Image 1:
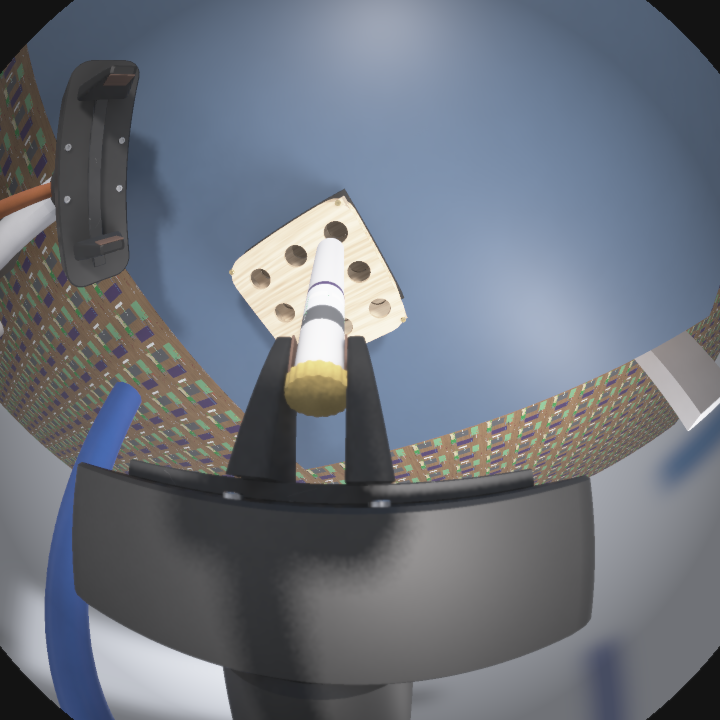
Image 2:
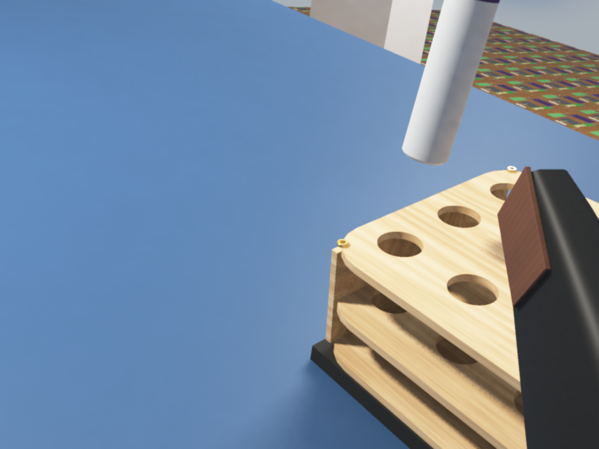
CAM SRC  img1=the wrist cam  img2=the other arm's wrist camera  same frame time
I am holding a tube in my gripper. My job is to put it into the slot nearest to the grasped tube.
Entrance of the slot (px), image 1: (335, 232)
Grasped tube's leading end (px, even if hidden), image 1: (330, 249)
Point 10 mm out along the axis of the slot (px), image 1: (334, 235)
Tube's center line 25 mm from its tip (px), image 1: (328, 268)
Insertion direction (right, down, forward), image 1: [-0.01, -0.58, 0.82]
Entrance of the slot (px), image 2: (400, 243)
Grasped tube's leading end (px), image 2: (424, 156)
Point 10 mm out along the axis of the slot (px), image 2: (403, 221)
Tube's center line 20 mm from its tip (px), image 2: (441, 101)
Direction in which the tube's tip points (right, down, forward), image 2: [-0.19, 0.86, 0.47]
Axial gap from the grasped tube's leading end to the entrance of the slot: 37 mm
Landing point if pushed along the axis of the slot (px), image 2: (411, 244)
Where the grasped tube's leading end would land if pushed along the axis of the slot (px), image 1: (334, 238)
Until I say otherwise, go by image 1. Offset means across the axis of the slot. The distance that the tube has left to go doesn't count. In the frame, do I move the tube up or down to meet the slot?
up
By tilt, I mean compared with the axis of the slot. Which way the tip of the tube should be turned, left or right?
It should be turned to the right.
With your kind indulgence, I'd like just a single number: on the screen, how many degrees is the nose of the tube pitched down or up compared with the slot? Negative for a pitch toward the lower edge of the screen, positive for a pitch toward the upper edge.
+10°
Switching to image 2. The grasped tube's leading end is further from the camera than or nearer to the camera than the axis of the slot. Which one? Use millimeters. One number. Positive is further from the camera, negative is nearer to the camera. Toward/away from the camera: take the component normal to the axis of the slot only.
1
